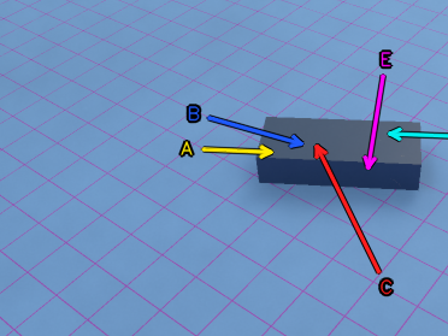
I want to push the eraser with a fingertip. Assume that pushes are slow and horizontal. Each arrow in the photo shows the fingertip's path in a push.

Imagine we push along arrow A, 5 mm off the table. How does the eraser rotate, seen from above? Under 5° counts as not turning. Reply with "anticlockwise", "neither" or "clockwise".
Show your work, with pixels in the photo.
The push goes from (203, 149) to (270, 152).
In the photo, it goes mostly right.
The center of mass is at (339, 152).
The push's line passes through the center of mass.
Pushing right, through the center of mass, slides it with almost no turn.
Answer: neither
